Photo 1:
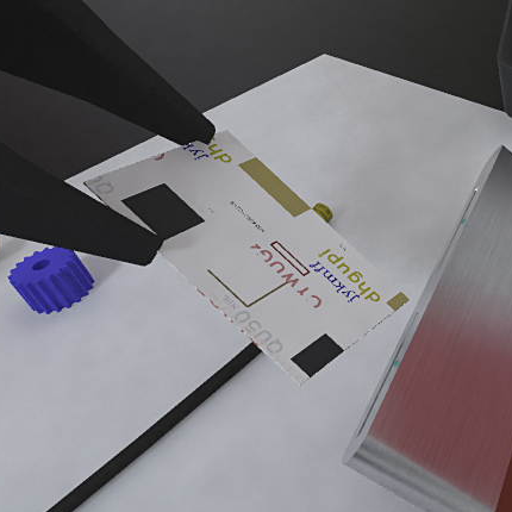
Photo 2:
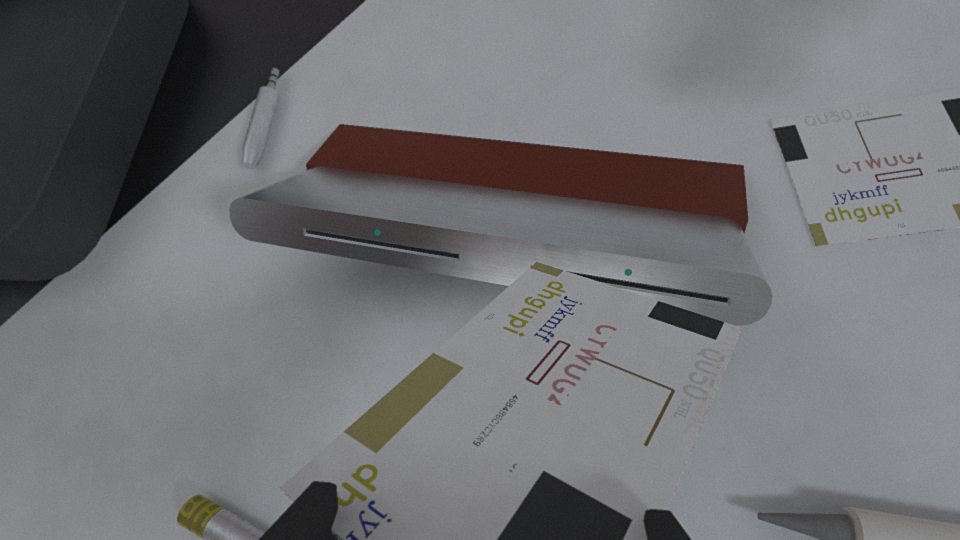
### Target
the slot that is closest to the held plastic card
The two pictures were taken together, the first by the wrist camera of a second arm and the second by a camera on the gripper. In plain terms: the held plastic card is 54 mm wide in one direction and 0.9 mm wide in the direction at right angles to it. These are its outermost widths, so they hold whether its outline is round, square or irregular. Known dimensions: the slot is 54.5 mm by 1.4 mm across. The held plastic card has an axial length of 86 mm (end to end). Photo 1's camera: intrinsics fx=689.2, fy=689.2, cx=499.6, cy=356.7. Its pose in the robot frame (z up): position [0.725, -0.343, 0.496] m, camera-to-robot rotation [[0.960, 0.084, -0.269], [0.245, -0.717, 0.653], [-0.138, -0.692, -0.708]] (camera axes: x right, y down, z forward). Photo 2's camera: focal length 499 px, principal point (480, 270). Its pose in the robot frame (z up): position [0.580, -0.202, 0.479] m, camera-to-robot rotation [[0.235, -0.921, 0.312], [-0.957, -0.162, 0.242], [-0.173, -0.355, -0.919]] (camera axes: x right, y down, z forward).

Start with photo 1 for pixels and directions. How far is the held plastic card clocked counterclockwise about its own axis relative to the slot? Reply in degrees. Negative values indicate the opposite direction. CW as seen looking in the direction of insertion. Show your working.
Across its leading end, its midline runs from (303, 382) to (406, 302)
Matched to the slot, that would run from (303, 383) to (407, 301)
So it's rolled about 1° counterclockwise
Final answer: 1
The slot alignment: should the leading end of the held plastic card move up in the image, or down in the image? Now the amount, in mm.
down, 2.7 mm
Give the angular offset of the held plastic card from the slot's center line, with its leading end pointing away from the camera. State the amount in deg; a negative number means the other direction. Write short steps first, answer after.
If it were straight, the held plastic card would be seen about 83° from end-on
It's seen about 100° from end-on
Its tail end leans 100 - 83 = 17° away from the camera, so its leading end points toward the camera
Final answer: -17
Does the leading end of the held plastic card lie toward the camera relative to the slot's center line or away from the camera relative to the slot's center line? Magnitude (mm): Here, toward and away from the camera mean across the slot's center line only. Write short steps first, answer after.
Photo 1: leading end at (359, 339), slot at (390, 369)
Photo 2: leading end at (628, 292), slot at (625, 284)
Let g be the gap along the axis, d the offset away from photo 1's camera, and s the offset downward in photo 1
s ≈ -2.7 mm
In photo 1 it looks 13.1 mm out along the axis: 0.98 g + 0.18 d = 13.1
In photo 2 it looks 0.8 mm across the axis (right is positive): -0.68 d + 0.73 s = 0.8
Solving: g = 14.1 mm, d = -4.1 mm
Final answer: toward, 4.1 mm
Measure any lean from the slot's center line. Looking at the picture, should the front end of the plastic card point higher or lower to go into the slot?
higher
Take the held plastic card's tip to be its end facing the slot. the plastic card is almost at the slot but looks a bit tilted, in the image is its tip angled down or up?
its tip is angled down.
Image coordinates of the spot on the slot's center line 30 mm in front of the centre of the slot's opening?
(310, 317)
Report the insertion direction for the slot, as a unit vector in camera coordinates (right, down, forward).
[0.78, 0.54, 0.30]
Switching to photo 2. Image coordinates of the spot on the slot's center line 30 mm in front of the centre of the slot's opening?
(621, 340)
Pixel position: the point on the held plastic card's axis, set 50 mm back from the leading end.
(529, 419)
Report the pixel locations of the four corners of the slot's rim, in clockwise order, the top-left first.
(535, 268), (725, 298), (723, 303), (535, 272)
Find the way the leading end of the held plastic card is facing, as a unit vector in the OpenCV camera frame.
[0.58, -0.45, 0.68]
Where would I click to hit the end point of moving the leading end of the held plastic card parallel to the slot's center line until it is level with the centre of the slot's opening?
(630, 269)
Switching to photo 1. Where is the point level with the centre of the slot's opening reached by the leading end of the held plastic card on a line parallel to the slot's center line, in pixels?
(396, 363)
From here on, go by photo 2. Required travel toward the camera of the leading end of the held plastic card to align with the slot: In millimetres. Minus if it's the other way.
-4.8
